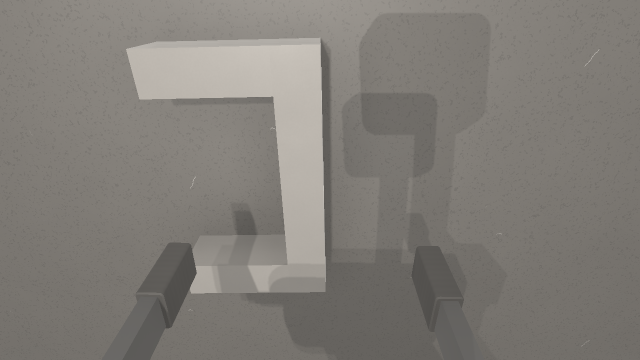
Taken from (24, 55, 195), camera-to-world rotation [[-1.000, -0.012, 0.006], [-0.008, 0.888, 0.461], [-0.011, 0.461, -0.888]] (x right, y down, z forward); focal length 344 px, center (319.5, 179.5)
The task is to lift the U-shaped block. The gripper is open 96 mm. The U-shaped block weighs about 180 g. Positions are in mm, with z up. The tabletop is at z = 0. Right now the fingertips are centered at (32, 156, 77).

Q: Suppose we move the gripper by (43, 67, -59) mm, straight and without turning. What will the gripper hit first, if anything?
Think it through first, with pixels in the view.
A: Path of the gripper's tip: (303, 260) to (246, 278)
Height above the table: 77 mm to 19 mm
After 87 mm, a finger hits the U-shaped block at (325, 286).
Answer: The U-shaped block

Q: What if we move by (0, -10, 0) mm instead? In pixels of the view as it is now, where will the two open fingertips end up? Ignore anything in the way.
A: (190, 239) and (416, 242)

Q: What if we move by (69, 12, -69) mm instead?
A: (124, 199) and (276, 201)

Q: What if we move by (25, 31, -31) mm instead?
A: (176, 265) and (348, 268)

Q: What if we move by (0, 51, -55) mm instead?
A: (235, 264) and (383, 266)

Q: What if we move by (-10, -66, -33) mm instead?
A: (217, 89) and (439, 91)

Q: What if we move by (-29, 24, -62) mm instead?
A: (279, 223) and (432, 225)

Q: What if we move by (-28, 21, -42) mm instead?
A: (274, 240) and (441, 242)

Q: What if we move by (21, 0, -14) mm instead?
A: (159, 238) and (361, 241)
